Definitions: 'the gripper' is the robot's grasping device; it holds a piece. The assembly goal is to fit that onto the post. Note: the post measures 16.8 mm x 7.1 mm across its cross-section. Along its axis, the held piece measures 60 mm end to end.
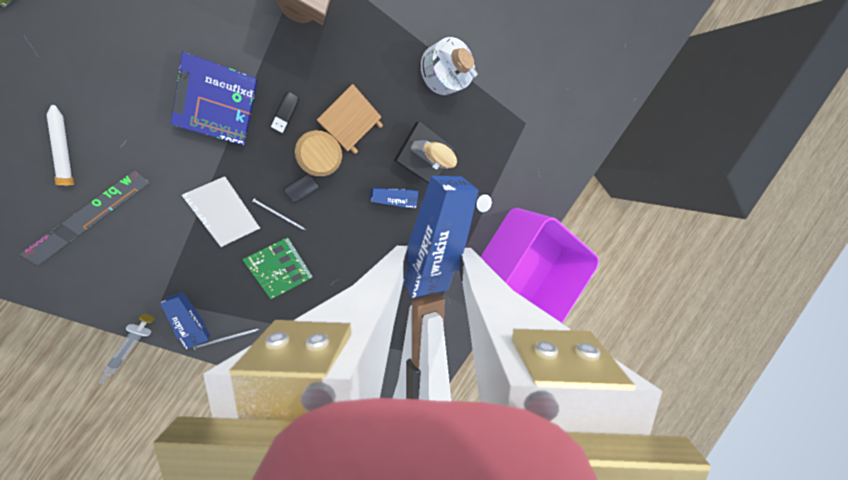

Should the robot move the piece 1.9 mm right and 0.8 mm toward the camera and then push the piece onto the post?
No. Tilt the piece's rear end 11° left and 16° away from the camera, pivoting on its leading end. Then make that move, and slide it straight on.
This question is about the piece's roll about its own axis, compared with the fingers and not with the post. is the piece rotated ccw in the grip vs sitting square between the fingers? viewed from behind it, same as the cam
yes
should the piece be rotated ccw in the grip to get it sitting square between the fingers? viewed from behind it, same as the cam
no
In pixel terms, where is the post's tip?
(428, 299)
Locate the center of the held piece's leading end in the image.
(425, 285)
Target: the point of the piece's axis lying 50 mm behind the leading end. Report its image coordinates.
(449, 202)
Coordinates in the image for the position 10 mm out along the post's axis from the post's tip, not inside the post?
(428, 282)
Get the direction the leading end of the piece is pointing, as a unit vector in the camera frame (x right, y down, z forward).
[-0.22, 0.83, 0.51]
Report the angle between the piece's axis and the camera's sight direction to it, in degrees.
50°
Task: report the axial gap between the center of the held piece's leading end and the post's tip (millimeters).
7.8 mm
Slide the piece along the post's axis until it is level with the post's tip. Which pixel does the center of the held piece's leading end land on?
(425, 299)
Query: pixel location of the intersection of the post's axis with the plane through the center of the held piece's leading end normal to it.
(428, 286)
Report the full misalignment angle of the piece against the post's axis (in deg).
19°
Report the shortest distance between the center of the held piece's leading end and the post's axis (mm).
2.0 mm
